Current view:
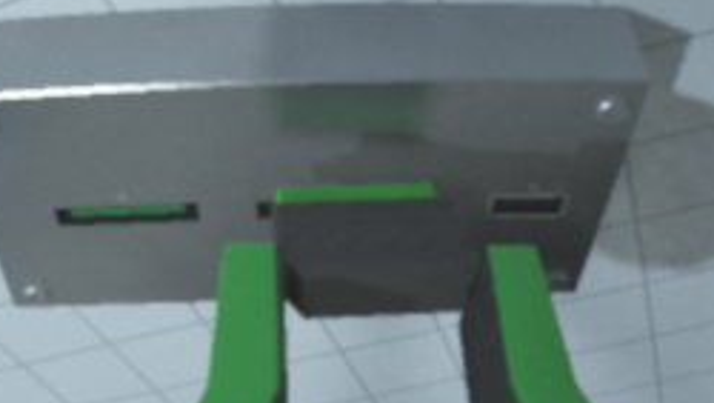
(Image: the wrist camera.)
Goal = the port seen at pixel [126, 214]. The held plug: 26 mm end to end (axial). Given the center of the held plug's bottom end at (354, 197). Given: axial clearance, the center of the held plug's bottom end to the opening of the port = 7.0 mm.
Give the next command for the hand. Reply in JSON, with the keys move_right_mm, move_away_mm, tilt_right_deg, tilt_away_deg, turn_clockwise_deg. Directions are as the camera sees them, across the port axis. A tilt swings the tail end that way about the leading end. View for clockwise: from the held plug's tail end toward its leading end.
{"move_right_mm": -36.4, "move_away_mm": 12.7, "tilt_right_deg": -4, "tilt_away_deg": 21, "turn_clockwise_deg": -3}
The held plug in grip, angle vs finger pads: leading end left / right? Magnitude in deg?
4 degrees left
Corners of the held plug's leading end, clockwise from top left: (277, 187), (431, 182), (428, 207), (277, 213)
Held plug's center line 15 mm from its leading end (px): (371, 249)
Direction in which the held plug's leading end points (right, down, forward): [-0.06, -0.61, 0.79]
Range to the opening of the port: 17.9 cm
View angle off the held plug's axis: 31 degrees
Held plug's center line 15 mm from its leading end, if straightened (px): (361, 277)
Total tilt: 21 degrees
